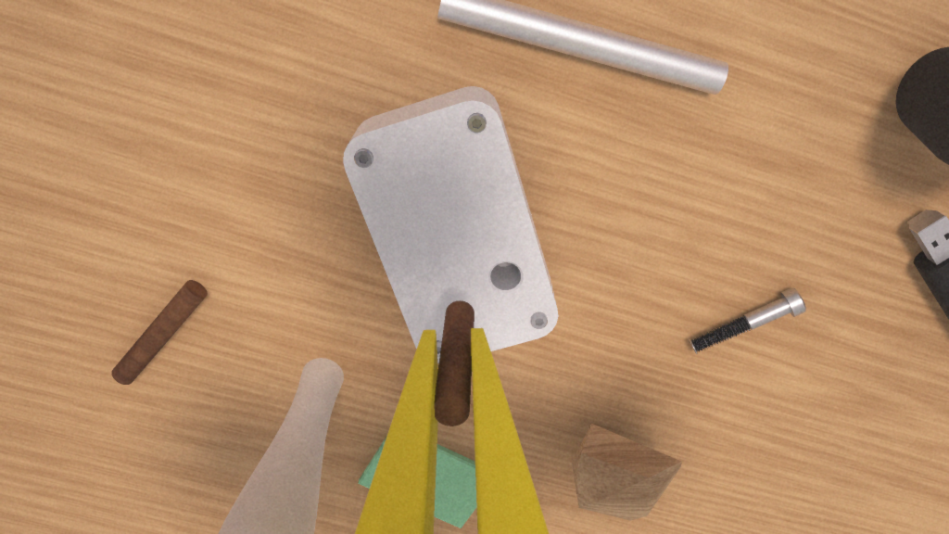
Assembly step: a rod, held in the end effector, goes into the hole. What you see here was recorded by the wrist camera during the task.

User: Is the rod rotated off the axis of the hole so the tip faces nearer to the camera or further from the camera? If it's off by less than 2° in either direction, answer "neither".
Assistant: neither
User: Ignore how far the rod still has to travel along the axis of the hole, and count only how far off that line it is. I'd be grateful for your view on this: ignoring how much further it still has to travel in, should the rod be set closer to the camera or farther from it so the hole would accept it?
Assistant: farther
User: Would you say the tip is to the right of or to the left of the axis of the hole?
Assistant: left
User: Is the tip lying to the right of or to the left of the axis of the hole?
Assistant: left
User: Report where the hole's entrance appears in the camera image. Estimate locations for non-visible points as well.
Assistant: (505, 277)
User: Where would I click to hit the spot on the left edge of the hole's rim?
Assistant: (490, 277)
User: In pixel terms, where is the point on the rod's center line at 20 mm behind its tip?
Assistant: (456, 357)
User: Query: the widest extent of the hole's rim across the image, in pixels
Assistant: 31
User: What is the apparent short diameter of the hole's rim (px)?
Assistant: 28
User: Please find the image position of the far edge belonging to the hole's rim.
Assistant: (506, 291)
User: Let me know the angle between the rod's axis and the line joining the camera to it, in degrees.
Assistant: 27
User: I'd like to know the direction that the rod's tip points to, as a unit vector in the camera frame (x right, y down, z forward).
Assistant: [0.02, -0.39, 0.92]
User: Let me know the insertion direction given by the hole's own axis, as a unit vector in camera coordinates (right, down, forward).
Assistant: [0.00, -0.41, 0.91]
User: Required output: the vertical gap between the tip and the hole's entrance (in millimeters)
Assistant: 21
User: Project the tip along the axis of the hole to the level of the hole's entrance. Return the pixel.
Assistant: (461, 275)
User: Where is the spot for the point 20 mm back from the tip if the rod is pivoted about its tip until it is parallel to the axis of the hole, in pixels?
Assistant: (458, 358)
